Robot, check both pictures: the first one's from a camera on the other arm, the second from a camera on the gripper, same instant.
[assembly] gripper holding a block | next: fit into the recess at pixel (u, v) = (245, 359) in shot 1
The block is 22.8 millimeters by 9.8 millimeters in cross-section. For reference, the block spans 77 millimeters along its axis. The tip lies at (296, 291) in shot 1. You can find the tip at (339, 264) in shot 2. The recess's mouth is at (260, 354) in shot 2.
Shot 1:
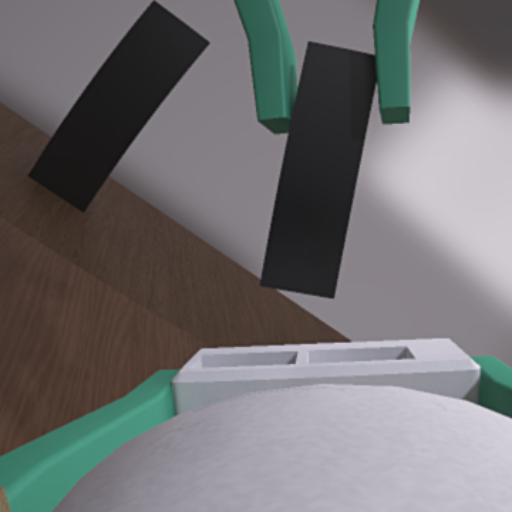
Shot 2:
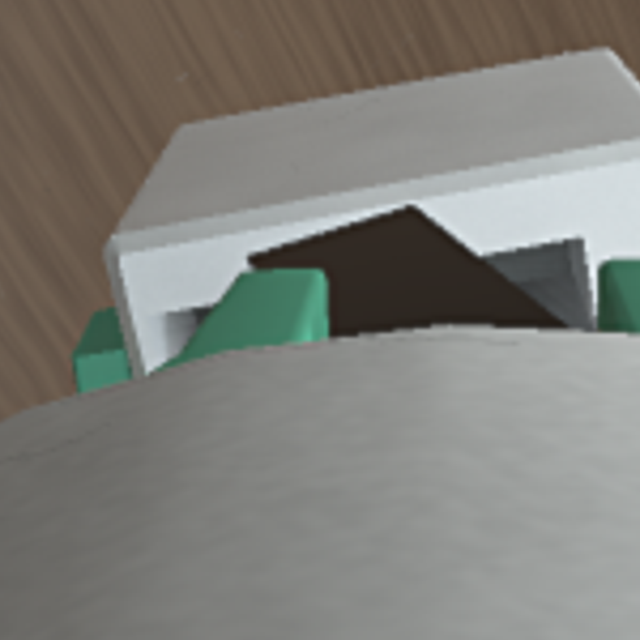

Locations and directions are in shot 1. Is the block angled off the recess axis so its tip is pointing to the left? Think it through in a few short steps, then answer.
Tip at (296, 291)
50 mm back along its center line: (326, 132)
If it were straight, that would be at (290, 129)
The difference has a component of 36.1 px to the right
At about 3.27 px/mm, that's 36.1 / 3.27 = 11.0 mm
Its rear end leans asin(11.0 / 50) = 13° that way, so its tip points to the left
Final answer: Yes
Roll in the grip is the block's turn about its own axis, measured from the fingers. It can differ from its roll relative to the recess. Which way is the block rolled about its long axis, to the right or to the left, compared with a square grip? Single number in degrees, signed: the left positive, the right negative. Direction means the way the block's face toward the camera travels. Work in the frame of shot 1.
-13
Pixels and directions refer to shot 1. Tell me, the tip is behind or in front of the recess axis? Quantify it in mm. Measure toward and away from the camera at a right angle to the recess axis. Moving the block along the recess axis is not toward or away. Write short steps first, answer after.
Shot 1: tip at (296, 291), recess at (245, 359)
Shot 2: tip at (339, 264), recess at (260, 354)
Let g be the gap along the axis, d the offset away from shot 1's camera, and s the offset to the right in shot 1
s ≈ 16.5 mm
In shot 1 it looks 19.8 mm out along the axis: 0.98 g + 0.22 d - 0.01 s = 19.8
In shot 2 it looks -13.5 mm out along the axis: 0.33 g - 0.82 d - 0.47 s = -13.5
Solving: g = 17.2 mm, d = 13.9 mm
Final answer: Behind, 13.9 mm
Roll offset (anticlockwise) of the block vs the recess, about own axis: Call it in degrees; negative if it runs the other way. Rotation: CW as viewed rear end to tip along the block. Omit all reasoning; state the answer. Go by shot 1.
4
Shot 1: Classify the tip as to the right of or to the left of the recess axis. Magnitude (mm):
Right, 16.5 mm
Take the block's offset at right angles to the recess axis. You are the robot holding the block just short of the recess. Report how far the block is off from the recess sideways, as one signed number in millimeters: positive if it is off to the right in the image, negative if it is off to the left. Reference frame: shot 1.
+16.5 mm
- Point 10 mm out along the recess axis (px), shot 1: (242, 325)
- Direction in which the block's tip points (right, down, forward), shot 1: [-0.19, 0.97, 0.17]
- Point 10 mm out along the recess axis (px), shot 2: (255, 377)
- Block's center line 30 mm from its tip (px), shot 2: (389, 322)
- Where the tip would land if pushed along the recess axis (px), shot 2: (342, 230)
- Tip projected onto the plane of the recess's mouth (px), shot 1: (299, 346)
